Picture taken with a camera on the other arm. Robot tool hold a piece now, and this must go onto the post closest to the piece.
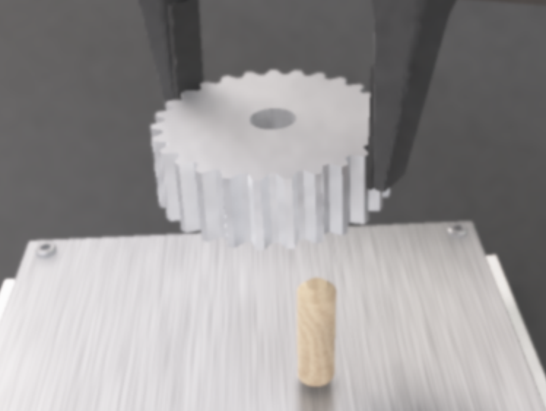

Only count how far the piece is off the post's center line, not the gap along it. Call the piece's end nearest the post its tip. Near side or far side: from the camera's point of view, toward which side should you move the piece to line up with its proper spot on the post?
Near side
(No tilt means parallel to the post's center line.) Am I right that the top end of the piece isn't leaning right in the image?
Yes
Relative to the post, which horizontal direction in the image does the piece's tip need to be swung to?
Left
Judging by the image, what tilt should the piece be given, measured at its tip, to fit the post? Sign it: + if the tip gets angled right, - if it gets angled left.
-2°
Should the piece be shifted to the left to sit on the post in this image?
No
